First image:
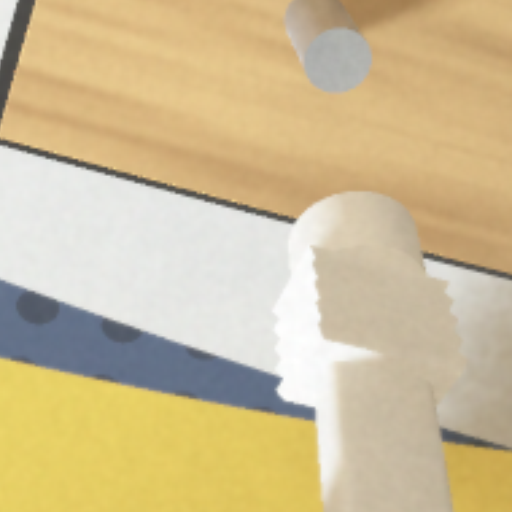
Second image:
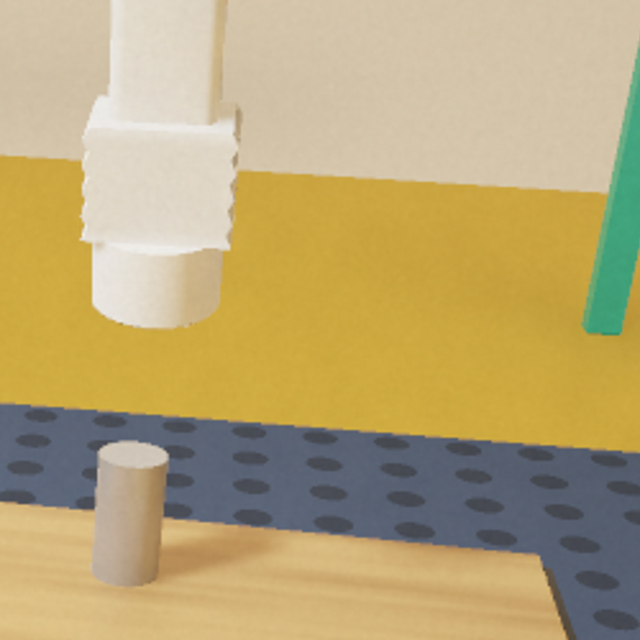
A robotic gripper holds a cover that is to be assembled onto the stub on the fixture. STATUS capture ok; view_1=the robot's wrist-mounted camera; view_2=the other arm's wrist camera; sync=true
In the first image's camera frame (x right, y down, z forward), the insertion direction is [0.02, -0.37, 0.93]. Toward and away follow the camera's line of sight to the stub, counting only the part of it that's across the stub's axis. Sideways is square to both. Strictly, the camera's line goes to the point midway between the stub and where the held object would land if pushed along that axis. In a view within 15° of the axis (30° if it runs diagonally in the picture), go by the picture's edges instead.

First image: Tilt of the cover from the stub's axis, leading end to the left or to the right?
Right

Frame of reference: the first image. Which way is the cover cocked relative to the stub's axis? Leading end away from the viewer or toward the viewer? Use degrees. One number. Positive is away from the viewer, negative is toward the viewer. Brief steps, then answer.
If it were straight, the cover would be seen about 33° from end-on
It's seen about 41° from end-on
Its tail end leans 41 - 33 = 8° away from the viewer, so its leading end points toward the viewer
Answer: -8

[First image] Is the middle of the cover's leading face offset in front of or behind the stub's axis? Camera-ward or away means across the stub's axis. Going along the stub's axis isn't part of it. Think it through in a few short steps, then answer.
The first image: leading end at [352, 240], stub at [338, 61]
The second image: leading end at [155, 300], stub at [133, 454]
Let g be the gap along the axis, d the offset away from the first image's camera, and s the offset to the right in the first image
s ≈ -7.4 mm
In the first image it looks 18.7 mm out along the axis: 0.41 g + 0.91 d + 0.06 s = 18.7
In the second image it looks 17.9 mm out along the axis: 0.93 g - 0.28 d + 0.24 s = 17.9
Solving: g = 24.2 mm, d = 10.1 mm
Answer: Behind
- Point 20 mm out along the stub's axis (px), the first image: [372, 124]
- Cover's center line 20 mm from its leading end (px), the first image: [371, 371]
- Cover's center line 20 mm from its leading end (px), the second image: [163, 133]
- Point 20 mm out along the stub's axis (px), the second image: [145, 304]
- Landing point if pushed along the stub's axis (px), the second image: [139, 493]
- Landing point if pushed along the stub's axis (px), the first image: [316, 148]

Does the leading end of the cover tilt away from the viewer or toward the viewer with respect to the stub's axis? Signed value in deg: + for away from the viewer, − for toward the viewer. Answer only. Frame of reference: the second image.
11

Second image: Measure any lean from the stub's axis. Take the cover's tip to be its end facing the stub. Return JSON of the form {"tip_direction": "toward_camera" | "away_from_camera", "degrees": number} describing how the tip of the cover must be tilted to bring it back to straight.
{"tip_direction": "toward_camera", "degrees": 11}

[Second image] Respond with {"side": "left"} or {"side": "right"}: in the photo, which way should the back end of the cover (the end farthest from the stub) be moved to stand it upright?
{"side": "right"}

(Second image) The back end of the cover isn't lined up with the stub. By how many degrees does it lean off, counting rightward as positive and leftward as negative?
-2°
